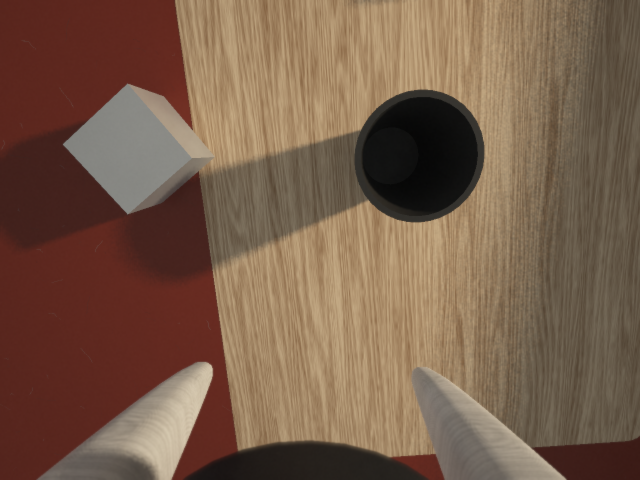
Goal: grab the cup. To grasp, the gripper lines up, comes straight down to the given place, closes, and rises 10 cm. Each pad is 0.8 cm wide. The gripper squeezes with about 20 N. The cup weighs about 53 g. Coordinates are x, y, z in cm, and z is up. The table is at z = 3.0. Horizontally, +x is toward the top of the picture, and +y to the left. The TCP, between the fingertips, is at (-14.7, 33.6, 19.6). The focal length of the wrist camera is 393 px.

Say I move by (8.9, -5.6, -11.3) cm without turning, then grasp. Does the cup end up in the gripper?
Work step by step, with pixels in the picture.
Open fingertips: (346, 132) and (468, 136)
Their height above the table: 5.2 cm
Way in: clear.
The fingers overlap it by 3.5 cm from their tips.
Width at the pads: 6.4 cm
Once gripped, the pads press on it about 10° from head-on.
Weight: about 53 g
Center of mass: (401, 157), 1.3 cm horizontally from the middle of where it's gripped
The pads can hold that.
Answer: Yes

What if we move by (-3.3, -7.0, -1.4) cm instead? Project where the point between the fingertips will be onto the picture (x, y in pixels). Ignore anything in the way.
(480, 424)

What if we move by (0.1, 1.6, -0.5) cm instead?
(270, 363)

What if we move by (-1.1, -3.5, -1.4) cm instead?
(397, 379)

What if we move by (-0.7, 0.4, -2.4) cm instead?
(303, 357)

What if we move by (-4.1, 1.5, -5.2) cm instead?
(285, 388)

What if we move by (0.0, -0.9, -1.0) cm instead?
(335, 359)

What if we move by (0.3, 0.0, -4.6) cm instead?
(313, 315)

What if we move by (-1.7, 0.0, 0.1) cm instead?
(311, 417)
